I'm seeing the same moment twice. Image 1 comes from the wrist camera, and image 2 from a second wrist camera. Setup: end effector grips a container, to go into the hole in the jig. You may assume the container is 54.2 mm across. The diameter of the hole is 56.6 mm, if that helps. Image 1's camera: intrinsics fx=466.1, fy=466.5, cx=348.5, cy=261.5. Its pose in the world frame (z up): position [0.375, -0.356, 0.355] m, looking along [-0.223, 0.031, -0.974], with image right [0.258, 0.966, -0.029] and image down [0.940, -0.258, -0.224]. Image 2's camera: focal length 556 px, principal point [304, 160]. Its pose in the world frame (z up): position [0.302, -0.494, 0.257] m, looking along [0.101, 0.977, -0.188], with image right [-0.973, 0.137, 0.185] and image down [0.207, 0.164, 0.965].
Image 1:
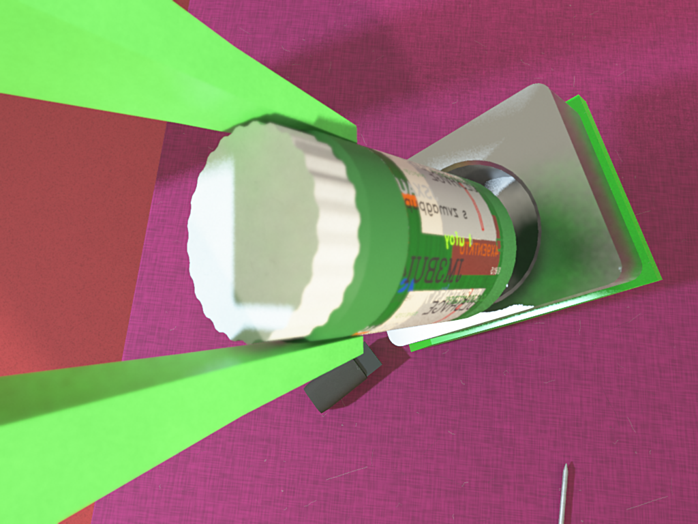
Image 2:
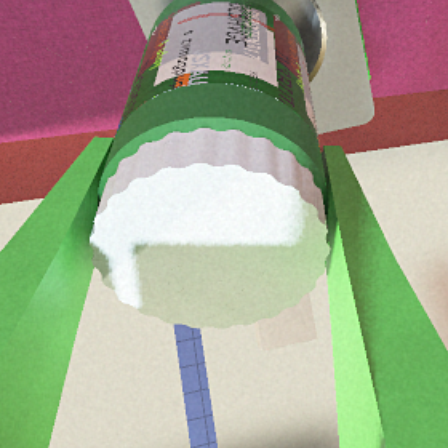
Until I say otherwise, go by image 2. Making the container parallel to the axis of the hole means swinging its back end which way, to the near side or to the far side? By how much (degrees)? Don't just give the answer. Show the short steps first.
If it were straight, the container would be seen about 28° from end-on
It's seen about 27° from end-on
Its back end leans 28 - 27 = 1° to the near side, so its leading end points to the far side
Answer: 1° to the far side
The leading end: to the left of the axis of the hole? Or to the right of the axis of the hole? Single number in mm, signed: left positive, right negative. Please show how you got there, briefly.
Leading end at [227, 58], hole at [246, 42]
Gap along the axis ≈ 13.6 mm
Pushed straight in, it lands at [229, 40]
Its miss has a component of 17.7 px left
Scale that way ≈ 2.71 px/mm
Offset = 17.7 / 2.71 = 6.5 mm
Answer: 6.5
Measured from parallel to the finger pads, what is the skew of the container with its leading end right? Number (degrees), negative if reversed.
-1
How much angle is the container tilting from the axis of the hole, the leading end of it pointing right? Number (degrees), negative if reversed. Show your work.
Leading end at [227, 58]
50 mm back along its center line: [221, 139]
If it were straight, that would be at [217, 143]
The difference has a component of 3.8 px right
At about 3.59 px/mm, that's 3.8 / 3.59 = 1.1 mm
Its back end leans asin(1.1 / 50) = 1° that way, so its leading end points left
Answer: -1
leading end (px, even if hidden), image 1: [449, 249]
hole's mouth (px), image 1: [465, 234]
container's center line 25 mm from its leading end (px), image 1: [411, 246]
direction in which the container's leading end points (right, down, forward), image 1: [0.67, 0.02, 0.74]
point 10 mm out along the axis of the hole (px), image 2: [246, 55]
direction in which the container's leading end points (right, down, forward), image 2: [-0.08, -0.60, 0.79]
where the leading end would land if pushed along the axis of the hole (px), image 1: [465, 250]
